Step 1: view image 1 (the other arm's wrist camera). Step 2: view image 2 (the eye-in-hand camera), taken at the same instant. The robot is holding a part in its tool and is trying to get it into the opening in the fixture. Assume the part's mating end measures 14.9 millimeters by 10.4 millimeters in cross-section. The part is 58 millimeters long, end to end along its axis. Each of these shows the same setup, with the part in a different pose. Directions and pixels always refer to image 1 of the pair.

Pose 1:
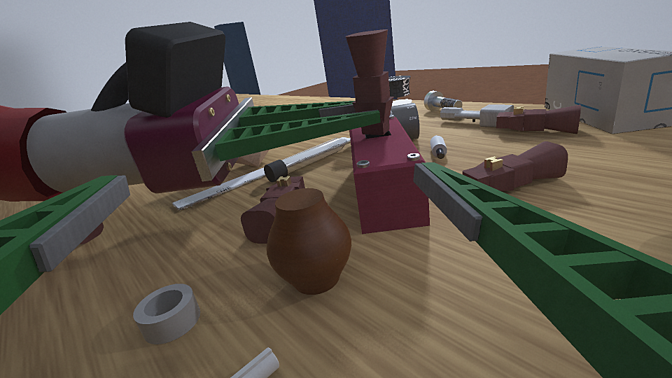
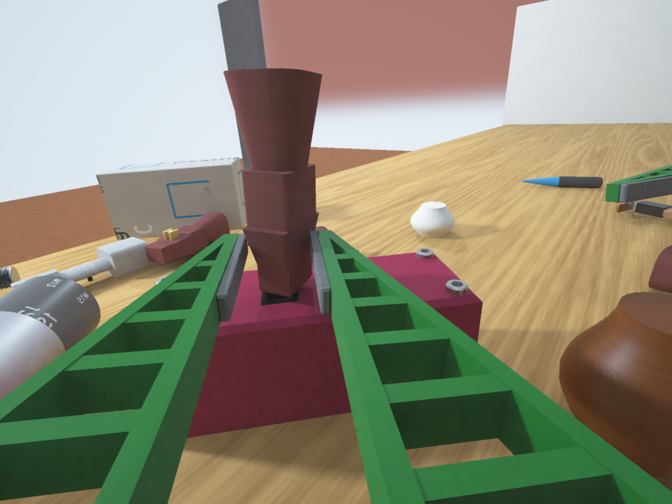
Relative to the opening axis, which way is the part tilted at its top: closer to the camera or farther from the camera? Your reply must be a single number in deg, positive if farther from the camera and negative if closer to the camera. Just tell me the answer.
-4

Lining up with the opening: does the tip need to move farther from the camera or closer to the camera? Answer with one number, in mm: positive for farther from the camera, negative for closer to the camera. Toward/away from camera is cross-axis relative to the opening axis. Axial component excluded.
2

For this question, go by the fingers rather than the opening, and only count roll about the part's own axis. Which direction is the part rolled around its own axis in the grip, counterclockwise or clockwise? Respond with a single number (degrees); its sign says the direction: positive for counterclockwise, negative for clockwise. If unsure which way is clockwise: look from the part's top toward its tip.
-29

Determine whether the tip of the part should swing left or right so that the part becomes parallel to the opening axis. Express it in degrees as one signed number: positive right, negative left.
1

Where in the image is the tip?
[375, 131]

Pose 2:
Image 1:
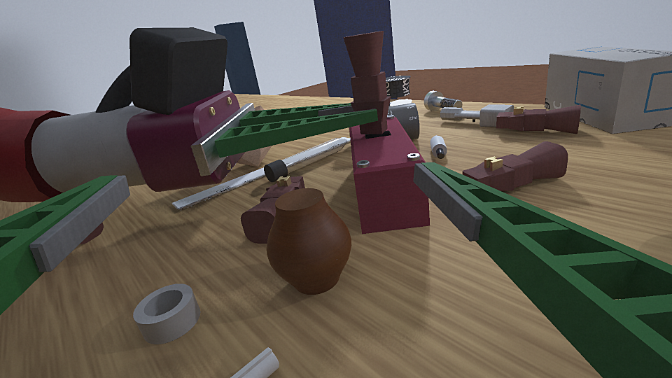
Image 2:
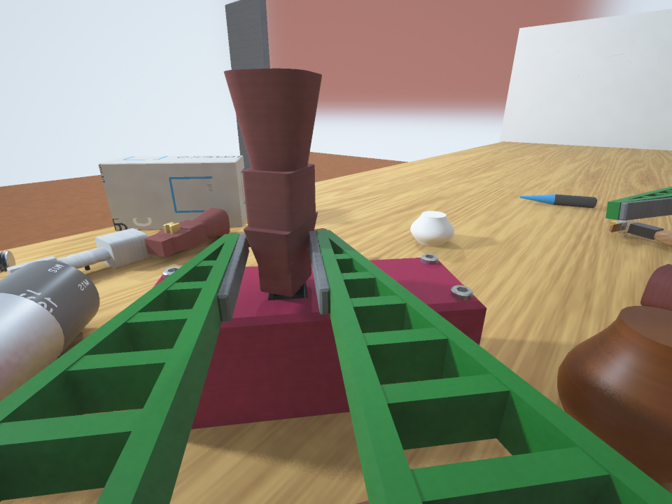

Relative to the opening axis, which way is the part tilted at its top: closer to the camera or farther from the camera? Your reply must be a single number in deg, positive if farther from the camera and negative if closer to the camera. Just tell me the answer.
0

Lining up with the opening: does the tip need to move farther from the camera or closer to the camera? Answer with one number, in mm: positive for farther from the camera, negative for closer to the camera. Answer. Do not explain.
0

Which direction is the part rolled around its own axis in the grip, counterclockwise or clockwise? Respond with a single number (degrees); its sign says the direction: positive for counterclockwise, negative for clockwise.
-26

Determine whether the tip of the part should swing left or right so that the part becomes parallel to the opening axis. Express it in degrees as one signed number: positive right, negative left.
0

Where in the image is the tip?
[374, 131]

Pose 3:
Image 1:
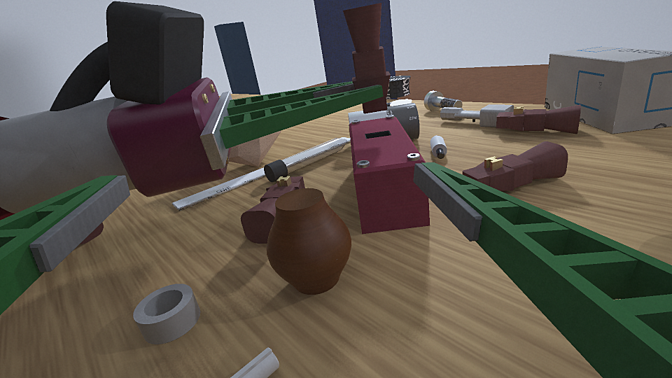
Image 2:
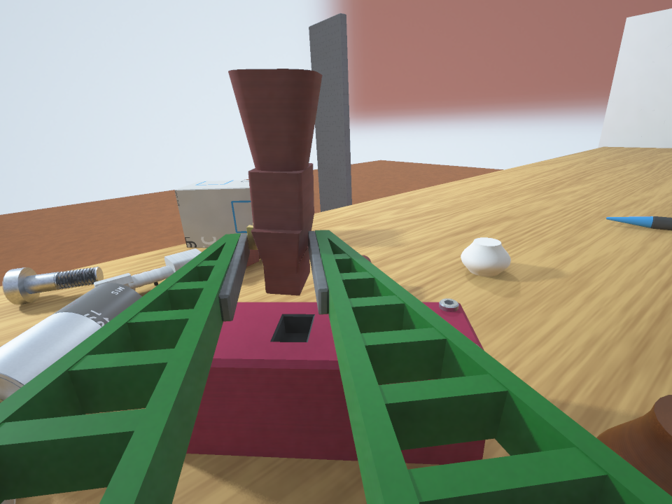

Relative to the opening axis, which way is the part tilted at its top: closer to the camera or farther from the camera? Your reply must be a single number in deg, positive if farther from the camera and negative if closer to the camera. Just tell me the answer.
-3

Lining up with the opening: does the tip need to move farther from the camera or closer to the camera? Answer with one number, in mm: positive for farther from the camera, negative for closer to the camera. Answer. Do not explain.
0

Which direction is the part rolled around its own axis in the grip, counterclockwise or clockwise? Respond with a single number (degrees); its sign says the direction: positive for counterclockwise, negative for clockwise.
-15

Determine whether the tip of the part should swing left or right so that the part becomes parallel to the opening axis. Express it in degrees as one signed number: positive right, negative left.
-1

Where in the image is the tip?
[375, 109]
